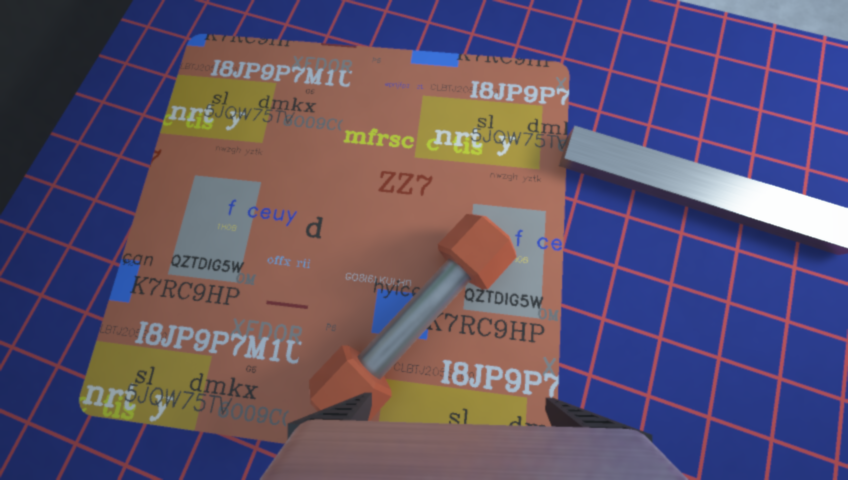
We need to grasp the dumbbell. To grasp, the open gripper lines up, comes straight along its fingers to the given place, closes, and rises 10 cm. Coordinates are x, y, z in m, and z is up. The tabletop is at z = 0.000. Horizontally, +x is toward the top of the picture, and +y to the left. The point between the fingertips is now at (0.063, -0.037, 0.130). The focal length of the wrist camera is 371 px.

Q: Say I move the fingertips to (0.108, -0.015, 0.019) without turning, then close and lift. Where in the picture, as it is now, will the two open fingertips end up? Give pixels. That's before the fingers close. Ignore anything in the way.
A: (369, 309) and (470, 311)

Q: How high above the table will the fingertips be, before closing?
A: 0.019 m

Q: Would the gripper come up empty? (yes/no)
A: yes

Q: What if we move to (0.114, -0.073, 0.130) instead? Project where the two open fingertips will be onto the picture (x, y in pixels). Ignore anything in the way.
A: (448, 286) and (612, 288)

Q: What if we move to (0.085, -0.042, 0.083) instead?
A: (394, 343) and (527, 346)

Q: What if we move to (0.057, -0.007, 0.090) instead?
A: (330, 395) and (470, 399)

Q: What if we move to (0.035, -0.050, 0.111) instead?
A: (403, 453) and (565, 458)
